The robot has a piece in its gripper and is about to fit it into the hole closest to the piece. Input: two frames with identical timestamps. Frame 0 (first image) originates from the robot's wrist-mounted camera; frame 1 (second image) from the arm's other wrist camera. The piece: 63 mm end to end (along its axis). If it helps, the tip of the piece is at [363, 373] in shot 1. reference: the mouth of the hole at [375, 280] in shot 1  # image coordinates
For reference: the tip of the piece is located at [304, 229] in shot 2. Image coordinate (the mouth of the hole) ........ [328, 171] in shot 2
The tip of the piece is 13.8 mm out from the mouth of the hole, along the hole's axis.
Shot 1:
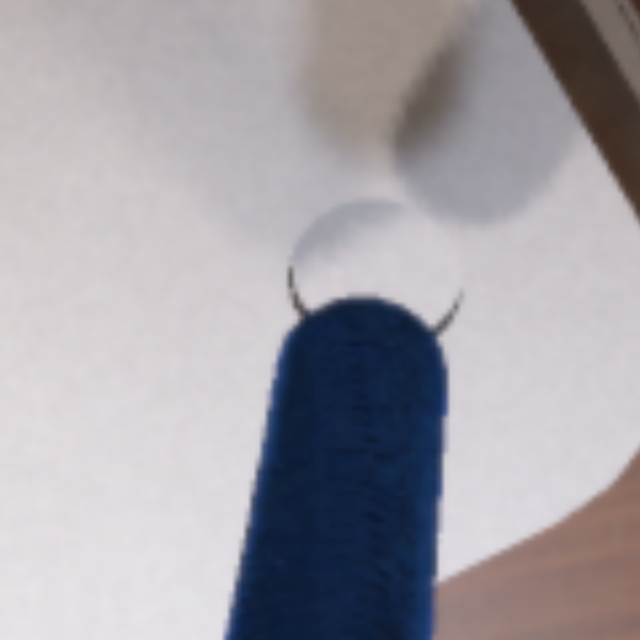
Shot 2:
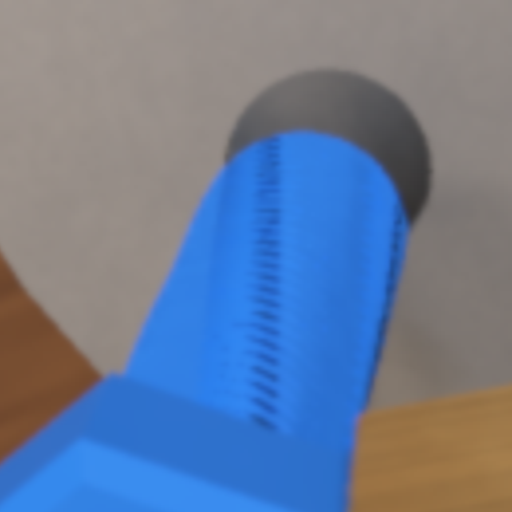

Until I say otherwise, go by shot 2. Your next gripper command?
It's lined up and straight, so guide it straight in.
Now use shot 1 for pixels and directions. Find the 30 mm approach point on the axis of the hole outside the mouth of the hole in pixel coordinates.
[341, 494]
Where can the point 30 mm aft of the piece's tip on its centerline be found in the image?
[333, 606]
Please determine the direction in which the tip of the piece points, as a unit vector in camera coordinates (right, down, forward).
[-0.02, -0.37, 0.93]
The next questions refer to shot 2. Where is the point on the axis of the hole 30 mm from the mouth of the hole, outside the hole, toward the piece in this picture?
[279, 312]
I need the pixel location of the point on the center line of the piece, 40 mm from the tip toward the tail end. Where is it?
[212, 491]
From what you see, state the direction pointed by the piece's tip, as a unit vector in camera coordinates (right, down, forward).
[0.03, -0.21, 0.98]
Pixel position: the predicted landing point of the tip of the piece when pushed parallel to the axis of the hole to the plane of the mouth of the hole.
[325, 170]
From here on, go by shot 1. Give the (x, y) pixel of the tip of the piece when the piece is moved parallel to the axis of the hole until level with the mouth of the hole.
[377, 282]
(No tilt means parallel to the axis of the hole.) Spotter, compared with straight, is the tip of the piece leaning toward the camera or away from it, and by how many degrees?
Away from the camera, 2°
